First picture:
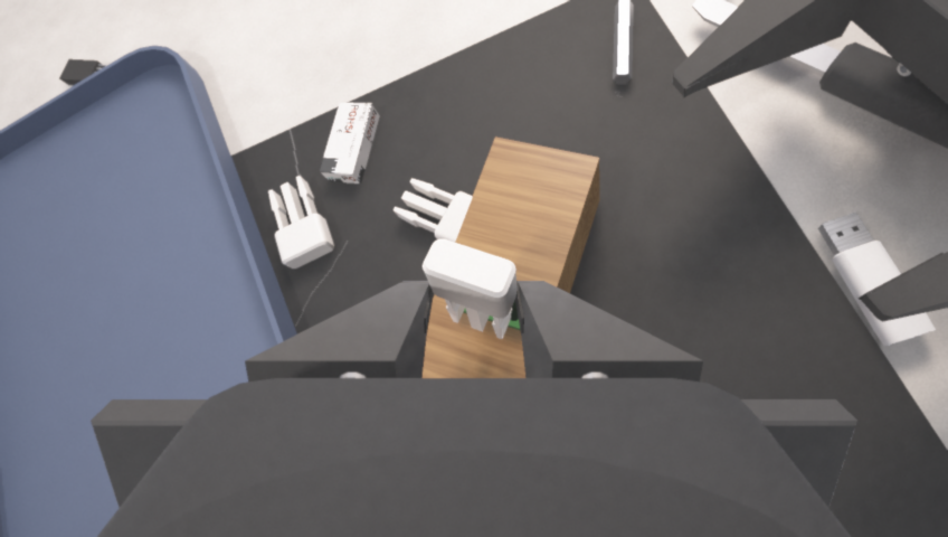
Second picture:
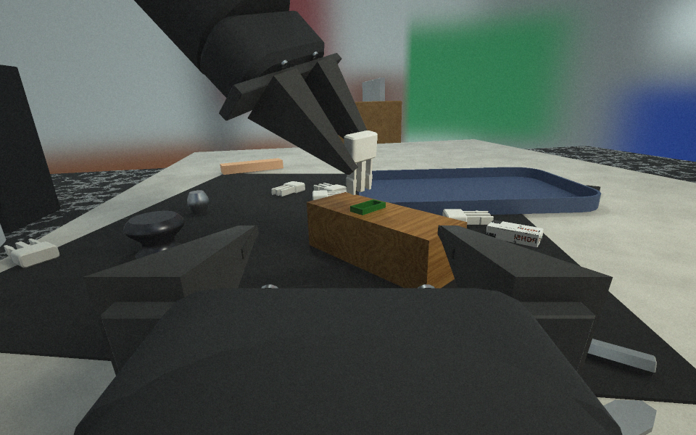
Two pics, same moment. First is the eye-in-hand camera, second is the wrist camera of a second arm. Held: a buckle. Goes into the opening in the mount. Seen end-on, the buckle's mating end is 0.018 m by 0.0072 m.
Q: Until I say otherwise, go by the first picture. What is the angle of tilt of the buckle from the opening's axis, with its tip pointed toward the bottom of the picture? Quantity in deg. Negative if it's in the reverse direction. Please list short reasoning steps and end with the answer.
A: Tip at (481, 319)
30 mm back along its center line: (471, 279)
If it were straight, that would be at (457, 292)
The difference has a component of 12.8 px toward the top of the picture
At about 3.78 px/mm, that's 12.8 / 3.78 = 3.4 mm
Its top leans asin(3.4 / 30) = 7° that way, so its tip points toward the bottom of the picture
Answer: 7
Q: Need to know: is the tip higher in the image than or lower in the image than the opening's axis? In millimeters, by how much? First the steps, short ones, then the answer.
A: Tip at (481, 319), opening at (494, 301)
Gap along the axis ≈ 8.2 mm
Pushed straight in, it lands at (487, 325)
Its miss has a component of 23.2 px toward the bottom of the picture
Scale that way ≈ 3.04 px/mm
Offset = 23.2 / 3.04 = 7.6 mm
Answer: lower, 7.6 mm
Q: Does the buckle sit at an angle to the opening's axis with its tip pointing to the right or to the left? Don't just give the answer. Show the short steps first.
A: Tip at (481, 319)
30 mm back along its center line: (471, 279)
If it were straight, that would be at (457, 292)
The difference has a component of 14.3 px to the right
At about 3.84 px/mm, that's 14.3 / 3.84 = 3.7 mm
Its top leans asin(3.7 / 30) = 7° that way, so its tip points to the left
Answer: left
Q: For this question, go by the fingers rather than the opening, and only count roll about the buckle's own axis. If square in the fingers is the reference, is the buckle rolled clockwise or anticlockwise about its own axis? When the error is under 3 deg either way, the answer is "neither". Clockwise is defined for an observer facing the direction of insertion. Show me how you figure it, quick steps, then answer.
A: Across its tip, its midline runs from (457, 310) to (506, 328)
Square in the fingers, that would run from (455, 320) to (508, 318)
So it's rolled about 23° clockwise
Answer: clockwise
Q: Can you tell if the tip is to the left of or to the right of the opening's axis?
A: left
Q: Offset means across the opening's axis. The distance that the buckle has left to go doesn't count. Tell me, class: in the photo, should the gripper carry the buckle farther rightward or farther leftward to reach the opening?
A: It should carry it farther rightward.
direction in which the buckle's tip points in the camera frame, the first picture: [0.10, 0.43, 0.90]
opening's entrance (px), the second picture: (368, 204)
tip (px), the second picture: (358, 190)
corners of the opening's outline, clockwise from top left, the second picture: (353, 206), (373, 200), (382, 202), (362, 208)
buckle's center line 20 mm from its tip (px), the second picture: (360, 161)
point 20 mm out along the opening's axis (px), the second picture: (367, 174)
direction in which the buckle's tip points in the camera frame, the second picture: [-0.02, 0.88, 0.47]
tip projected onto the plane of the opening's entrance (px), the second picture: (359, 202)
